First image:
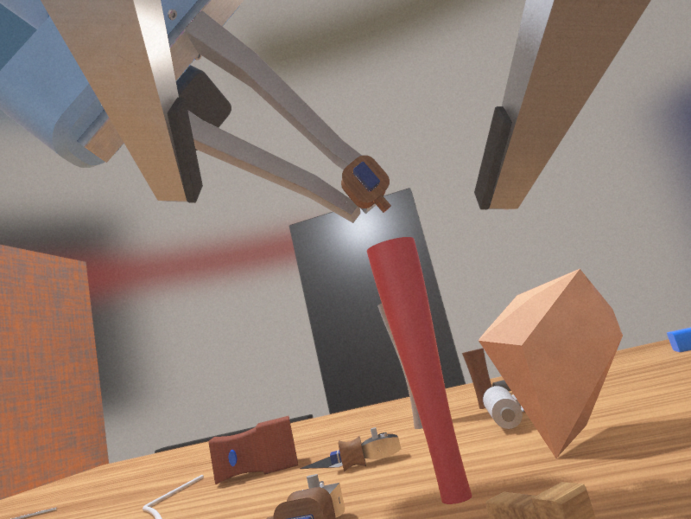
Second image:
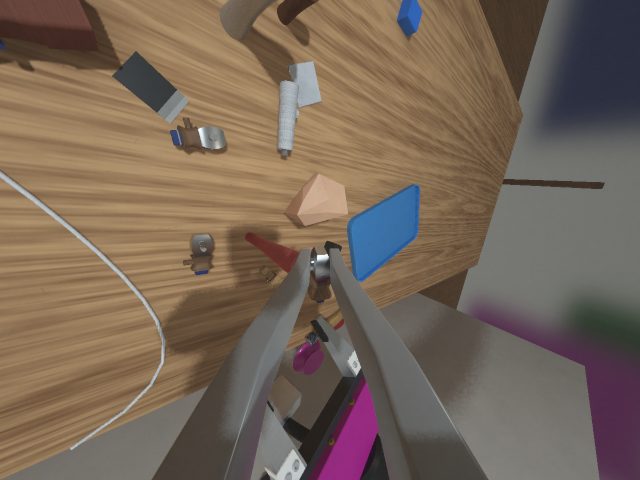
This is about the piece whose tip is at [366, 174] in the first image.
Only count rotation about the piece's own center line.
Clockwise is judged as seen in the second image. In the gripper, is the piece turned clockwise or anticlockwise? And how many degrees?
13 deg anticlockwise

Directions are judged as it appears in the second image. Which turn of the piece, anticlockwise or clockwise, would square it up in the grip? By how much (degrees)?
13 deg clockwise

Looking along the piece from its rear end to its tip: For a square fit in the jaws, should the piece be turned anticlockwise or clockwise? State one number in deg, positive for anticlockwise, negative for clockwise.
-13

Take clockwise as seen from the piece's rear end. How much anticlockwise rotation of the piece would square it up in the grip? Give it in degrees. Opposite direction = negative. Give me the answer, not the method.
-13
